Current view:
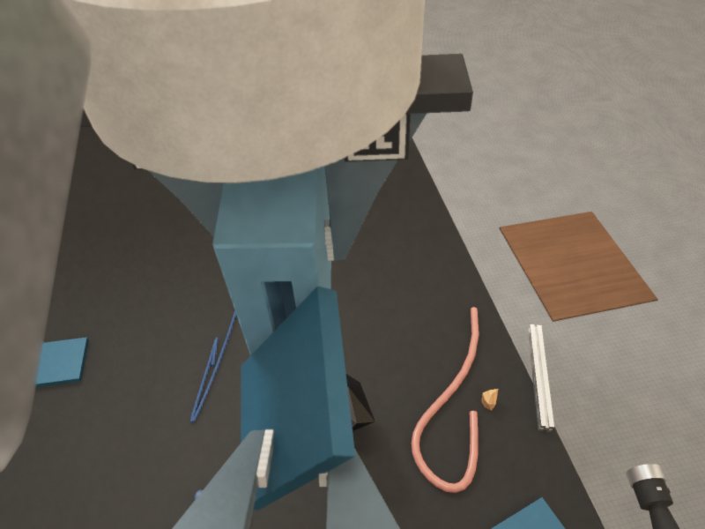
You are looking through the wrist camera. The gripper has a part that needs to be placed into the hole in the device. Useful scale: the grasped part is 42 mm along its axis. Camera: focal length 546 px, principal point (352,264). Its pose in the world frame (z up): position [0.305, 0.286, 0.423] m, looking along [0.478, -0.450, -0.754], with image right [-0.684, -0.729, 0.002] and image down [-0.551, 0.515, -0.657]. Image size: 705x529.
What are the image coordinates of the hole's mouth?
(288,333)
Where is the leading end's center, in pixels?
(283,331)
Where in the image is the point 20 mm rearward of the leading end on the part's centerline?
(287,397)
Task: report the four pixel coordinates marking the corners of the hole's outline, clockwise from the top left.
(263,283), (291,282), (307,372), (285,372)
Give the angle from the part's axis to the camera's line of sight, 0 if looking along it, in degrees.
62
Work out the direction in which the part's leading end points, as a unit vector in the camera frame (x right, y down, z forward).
[-0.11, -0.82, 0.56]
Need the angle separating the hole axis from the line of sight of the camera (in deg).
60
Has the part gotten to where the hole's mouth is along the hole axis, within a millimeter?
yes
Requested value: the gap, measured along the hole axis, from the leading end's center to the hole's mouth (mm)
1
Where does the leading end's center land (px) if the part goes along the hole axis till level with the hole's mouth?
(284,328)
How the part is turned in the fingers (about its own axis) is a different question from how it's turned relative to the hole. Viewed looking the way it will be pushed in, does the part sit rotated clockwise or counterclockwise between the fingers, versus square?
clockwise
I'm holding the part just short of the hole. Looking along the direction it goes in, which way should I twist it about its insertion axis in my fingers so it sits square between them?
Counterclockwise
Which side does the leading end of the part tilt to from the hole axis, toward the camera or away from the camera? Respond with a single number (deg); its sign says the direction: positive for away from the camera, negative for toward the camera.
-2
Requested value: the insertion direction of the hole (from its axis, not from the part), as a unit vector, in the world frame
[0.74, -0.67, 0.07]
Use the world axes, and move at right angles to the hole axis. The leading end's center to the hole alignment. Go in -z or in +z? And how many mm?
3 mm -z
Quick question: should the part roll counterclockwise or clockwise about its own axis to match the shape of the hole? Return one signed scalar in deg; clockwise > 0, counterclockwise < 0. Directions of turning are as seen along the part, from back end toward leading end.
-32
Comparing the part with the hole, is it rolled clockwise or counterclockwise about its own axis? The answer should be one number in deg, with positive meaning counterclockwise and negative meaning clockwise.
-32
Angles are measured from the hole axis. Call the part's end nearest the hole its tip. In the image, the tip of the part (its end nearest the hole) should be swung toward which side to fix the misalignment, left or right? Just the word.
right
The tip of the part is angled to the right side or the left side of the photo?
It is angled to the left side.
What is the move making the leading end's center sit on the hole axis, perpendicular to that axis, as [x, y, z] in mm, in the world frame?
[-0.4, -0.8, -2.8]
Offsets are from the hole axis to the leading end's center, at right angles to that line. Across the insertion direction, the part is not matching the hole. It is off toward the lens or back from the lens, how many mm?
Toward the lens, 3 mm.
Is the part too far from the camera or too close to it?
Too close to the camera, by 3 mm.
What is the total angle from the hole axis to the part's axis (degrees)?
6
